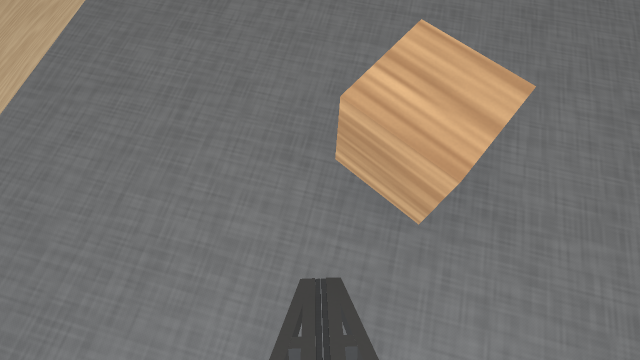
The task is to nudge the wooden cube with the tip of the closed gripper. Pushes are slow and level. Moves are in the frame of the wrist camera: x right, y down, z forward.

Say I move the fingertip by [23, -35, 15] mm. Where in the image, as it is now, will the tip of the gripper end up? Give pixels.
[387, 169]

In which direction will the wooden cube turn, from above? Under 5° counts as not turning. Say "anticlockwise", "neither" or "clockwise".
neither
